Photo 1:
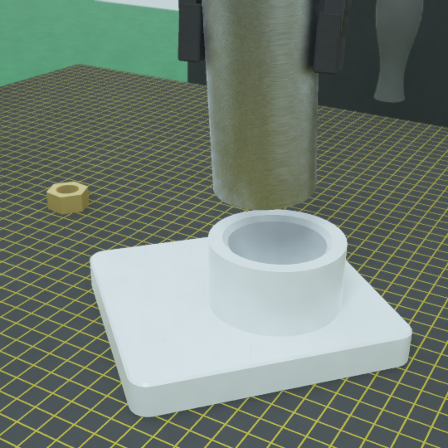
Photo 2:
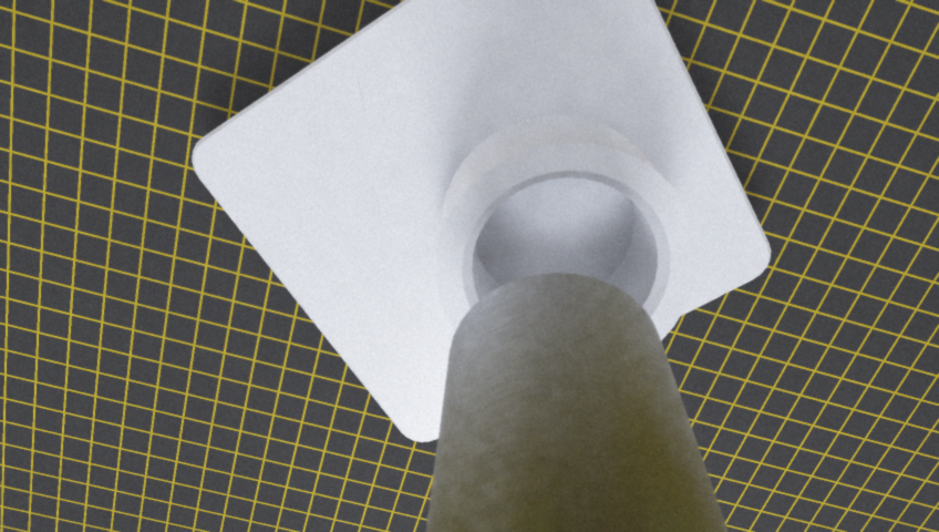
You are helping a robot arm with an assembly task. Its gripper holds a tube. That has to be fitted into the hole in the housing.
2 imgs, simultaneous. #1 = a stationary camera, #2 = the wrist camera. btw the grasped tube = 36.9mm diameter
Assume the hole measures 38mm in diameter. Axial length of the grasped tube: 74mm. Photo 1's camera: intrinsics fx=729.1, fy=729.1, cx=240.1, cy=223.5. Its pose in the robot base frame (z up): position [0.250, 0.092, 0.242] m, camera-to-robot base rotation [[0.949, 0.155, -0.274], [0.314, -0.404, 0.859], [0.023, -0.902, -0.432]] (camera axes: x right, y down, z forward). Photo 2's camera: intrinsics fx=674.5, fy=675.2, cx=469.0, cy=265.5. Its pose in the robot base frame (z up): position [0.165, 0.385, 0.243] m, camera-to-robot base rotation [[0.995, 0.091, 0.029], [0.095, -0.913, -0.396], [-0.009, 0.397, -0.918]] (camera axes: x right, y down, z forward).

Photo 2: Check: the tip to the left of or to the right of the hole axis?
Left
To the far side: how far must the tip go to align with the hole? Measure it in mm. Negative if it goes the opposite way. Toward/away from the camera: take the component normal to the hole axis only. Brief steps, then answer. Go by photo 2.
Photo 2: tip at [554, 365], hole at [565, 271]
Photo 1: tip at [264, 185], hole at [277, 238]
Let g be the gap along the axis, d the offset away from photo 2's camera, and s the offset to the right in photo 2
s ≈ -6.2 mm
In photo 2 it looks 15.1 mm out along the axis: 0.42 g + 0.91 d + 0.05 s = 15.1
In photo 1 it looks 18.6 mm out along the axis: 0.89 g - 0.44 d + 0.05 s = 18.6
Solving: g = 24.1 mm, d = 5.8 mm
Answer: -5.8
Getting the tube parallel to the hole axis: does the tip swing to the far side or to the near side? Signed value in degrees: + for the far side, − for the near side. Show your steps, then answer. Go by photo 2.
If it were straight, the tube would be seen about 32° from end-on
It's seen about 37° from end-on
Its back end leans 37 - 32 = 5° to the far side, so its tip points to the near side
Answer: 5
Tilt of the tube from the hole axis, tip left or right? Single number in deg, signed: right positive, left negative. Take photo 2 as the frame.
4
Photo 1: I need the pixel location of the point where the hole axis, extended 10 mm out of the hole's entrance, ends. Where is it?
[278, 214]
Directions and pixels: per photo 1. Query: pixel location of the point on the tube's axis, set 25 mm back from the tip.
[263, 120]
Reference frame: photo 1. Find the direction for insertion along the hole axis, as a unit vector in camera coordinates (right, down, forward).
[-0.02, 0.90, 0.43]
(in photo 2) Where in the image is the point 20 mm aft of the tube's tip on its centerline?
[562, 447]
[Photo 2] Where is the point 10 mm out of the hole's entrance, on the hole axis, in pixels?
[572, 293]
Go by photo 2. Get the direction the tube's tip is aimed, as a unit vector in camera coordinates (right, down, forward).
[0.05, -0.48, 0.88]
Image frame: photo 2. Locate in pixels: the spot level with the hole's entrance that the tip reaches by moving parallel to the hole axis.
[542, 303]
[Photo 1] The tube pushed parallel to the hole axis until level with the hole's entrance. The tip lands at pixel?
[262, 244]
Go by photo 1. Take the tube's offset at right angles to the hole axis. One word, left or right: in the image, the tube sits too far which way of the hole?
left
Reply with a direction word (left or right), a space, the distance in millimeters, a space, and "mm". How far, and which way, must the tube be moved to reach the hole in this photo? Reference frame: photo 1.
right 5.6 mm
